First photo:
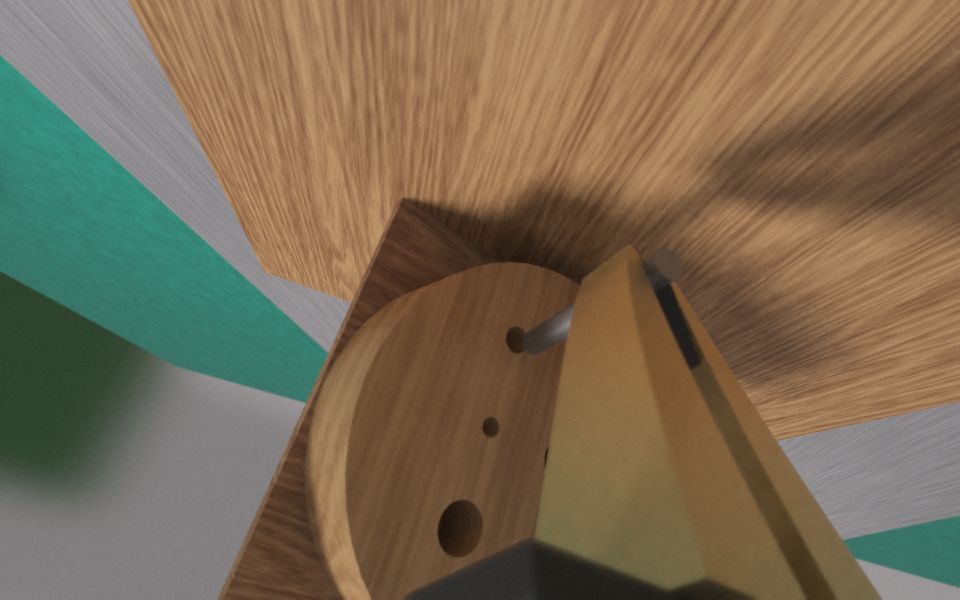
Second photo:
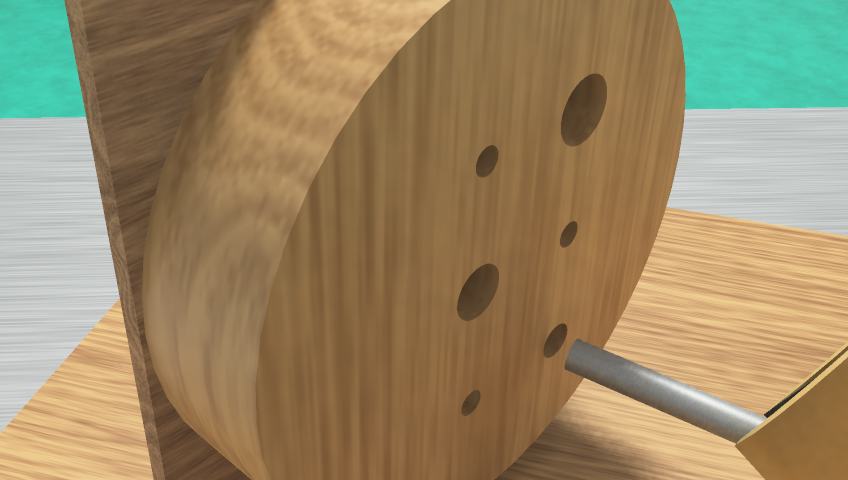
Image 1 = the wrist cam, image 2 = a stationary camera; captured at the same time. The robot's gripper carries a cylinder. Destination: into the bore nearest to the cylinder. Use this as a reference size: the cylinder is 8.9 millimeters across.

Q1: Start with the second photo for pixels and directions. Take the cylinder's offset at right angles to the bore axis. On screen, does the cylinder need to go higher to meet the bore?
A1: Yes
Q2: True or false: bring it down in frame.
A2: False
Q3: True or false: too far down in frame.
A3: True
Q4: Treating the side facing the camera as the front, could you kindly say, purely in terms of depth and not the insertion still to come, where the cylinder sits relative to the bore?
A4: In front of it
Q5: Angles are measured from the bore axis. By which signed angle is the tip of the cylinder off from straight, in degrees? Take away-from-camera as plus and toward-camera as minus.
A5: -13°
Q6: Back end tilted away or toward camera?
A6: away
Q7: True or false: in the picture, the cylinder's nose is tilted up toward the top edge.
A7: False
